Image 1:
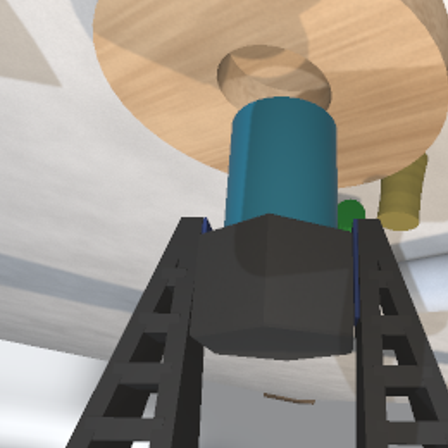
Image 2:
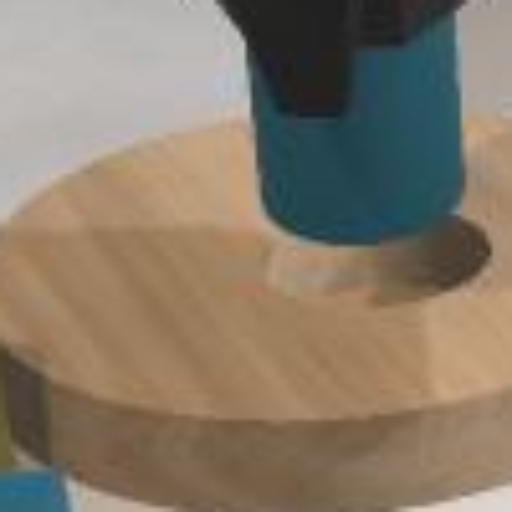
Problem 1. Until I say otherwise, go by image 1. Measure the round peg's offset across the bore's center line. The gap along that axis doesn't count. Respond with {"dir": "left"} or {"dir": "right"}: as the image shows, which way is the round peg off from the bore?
{"dir": "right"}
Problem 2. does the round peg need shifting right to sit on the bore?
no
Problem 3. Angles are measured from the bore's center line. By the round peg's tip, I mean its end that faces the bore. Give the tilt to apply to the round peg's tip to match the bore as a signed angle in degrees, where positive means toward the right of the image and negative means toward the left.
+8°
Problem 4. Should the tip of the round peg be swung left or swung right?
It should be swung right.
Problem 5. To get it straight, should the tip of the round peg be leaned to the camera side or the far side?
Lean it 3° to the camera side.
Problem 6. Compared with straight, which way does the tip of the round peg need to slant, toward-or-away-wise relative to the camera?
Toward the camera
